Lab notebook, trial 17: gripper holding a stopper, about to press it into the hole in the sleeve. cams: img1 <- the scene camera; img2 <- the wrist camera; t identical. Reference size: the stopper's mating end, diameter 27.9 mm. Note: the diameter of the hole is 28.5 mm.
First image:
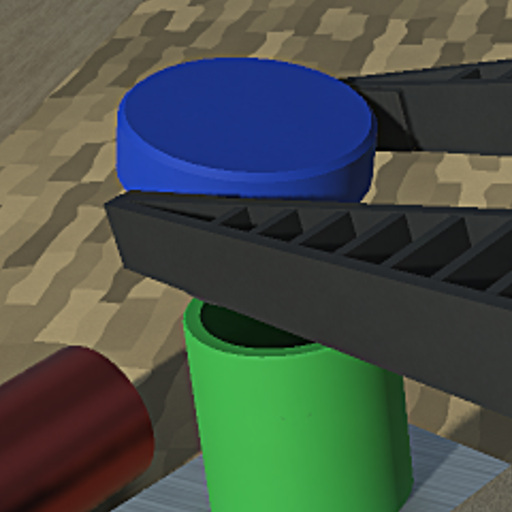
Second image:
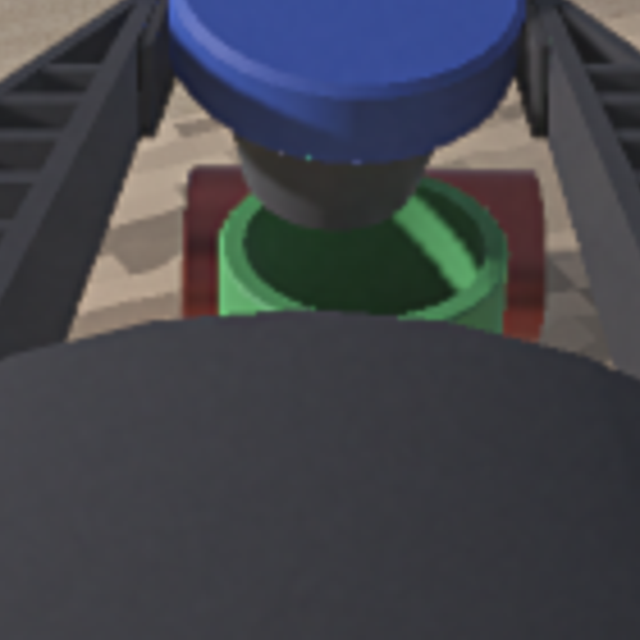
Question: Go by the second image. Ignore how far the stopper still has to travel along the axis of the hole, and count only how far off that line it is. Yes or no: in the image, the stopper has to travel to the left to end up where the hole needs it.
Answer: No

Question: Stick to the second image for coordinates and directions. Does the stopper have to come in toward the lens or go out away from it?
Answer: in

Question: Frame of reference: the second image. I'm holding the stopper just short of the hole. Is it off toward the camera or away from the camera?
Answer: It's off away from the camera.

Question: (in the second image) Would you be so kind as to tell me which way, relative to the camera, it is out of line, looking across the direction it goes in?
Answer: Away from the camera

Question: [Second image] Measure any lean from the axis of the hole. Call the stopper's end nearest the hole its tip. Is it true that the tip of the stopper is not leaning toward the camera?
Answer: Yes

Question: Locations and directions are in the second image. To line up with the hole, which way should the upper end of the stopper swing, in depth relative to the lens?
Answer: Away from the lens

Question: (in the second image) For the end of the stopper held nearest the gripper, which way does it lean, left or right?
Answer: right
